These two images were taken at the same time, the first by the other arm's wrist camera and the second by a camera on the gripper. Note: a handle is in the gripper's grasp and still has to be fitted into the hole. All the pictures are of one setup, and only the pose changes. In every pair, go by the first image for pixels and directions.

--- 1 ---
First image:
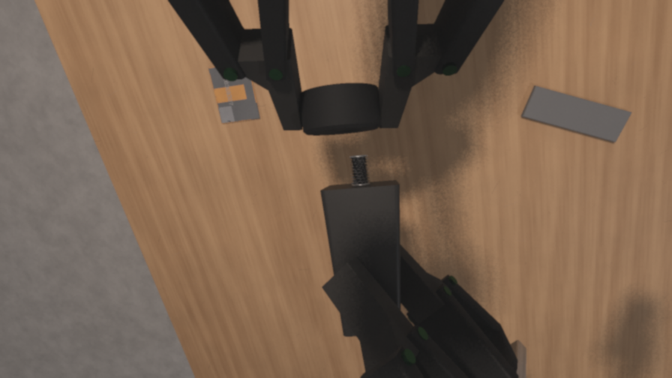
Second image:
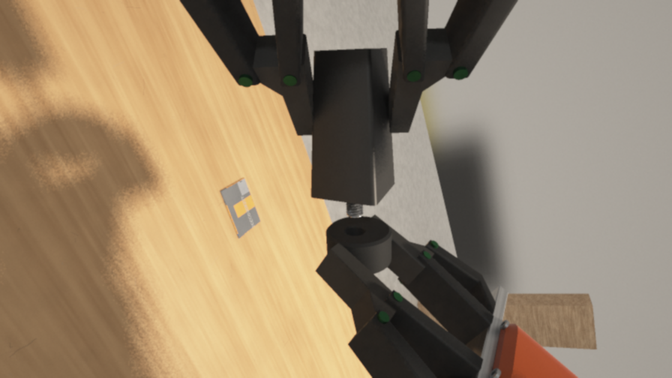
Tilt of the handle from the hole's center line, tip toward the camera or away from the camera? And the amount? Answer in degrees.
0°
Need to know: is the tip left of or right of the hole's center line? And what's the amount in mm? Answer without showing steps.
right, 3 mm
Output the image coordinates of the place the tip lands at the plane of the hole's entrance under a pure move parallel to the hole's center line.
(356, 130)
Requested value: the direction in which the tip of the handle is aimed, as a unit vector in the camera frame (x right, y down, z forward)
[-0.09, -0.99, -0.07]

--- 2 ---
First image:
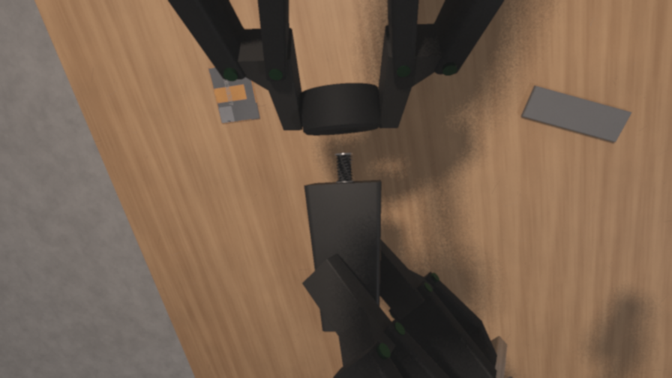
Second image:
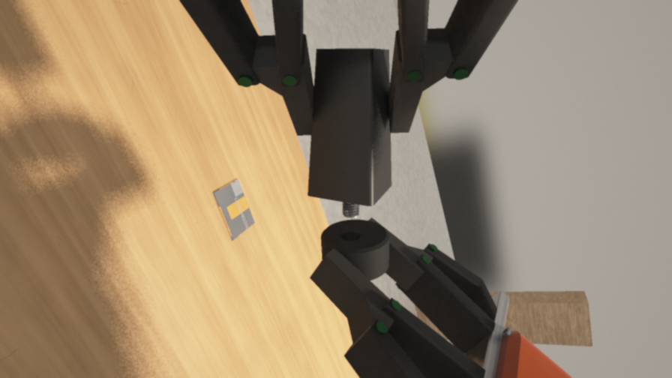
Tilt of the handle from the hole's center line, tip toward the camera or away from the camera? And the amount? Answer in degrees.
away, 2°
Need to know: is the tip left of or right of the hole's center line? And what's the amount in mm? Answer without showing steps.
left, 3 mm
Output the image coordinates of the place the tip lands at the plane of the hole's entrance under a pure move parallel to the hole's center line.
(341, 131)
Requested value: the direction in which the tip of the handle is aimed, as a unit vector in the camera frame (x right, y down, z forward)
[-0.05, -1.00, -0.05]

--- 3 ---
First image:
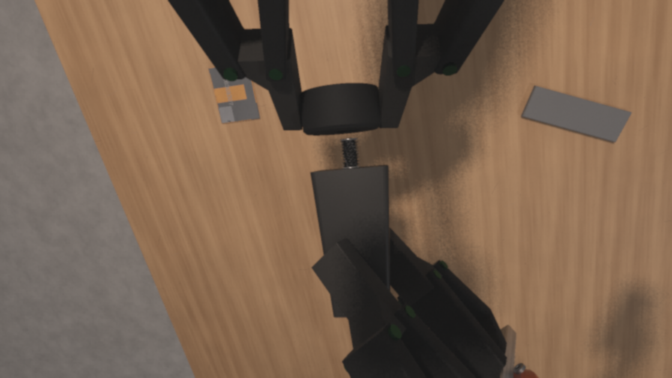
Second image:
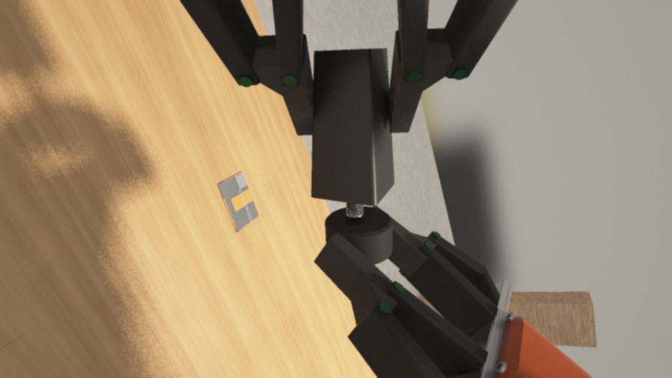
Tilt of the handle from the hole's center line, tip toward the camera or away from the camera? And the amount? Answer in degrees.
0°
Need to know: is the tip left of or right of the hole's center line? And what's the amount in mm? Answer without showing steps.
0 mm
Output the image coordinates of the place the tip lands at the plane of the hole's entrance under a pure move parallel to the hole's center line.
(348, 131)
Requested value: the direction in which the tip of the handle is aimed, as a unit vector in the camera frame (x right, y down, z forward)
[-0.09, -0.99, -0.07]

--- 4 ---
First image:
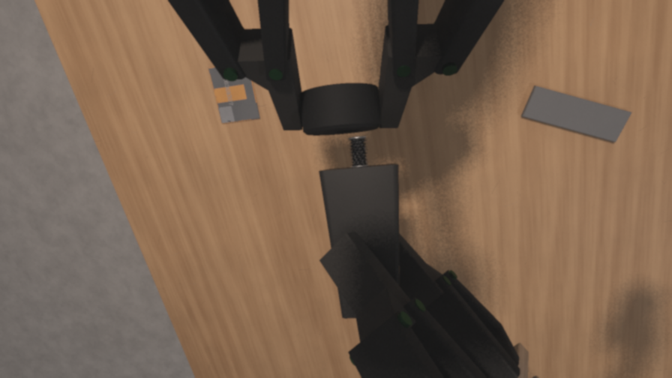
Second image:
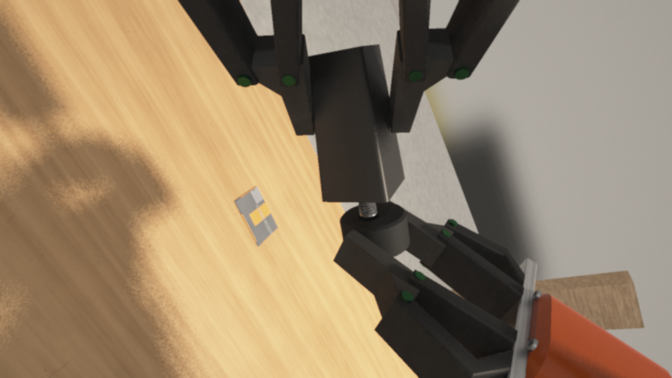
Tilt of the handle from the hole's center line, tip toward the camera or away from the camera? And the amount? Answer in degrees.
0°
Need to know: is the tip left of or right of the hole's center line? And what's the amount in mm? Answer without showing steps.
right, 4 mm
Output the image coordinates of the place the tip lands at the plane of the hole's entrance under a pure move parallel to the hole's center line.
(356, 129)
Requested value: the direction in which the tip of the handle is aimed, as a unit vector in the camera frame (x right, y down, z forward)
[-0.09, -0.99, -0.07]

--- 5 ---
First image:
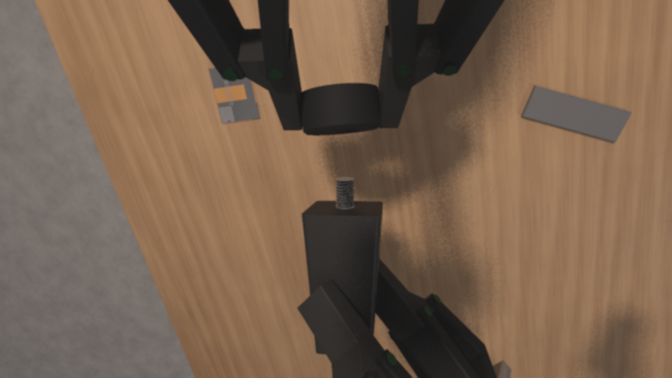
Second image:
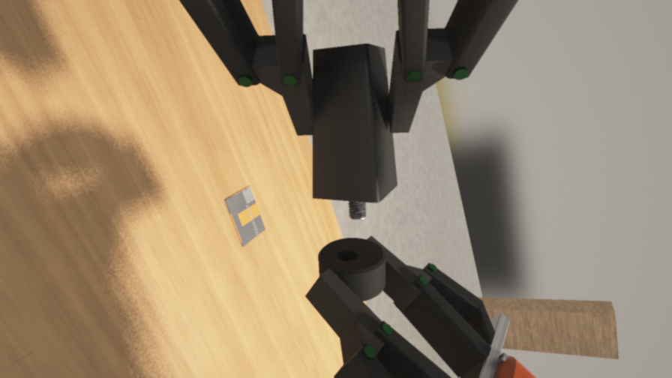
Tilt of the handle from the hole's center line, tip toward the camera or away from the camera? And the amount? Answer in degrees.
toward, 4°
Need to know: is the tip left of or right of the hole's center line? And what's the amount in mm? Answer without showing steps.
left, 3 mm
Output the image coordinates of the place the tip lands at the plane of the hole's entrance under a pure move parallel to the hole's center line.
(340, 130)
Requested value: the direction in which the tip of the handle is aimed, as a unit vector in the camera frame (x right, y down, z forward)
[-0.01, -0.99, -0.15]
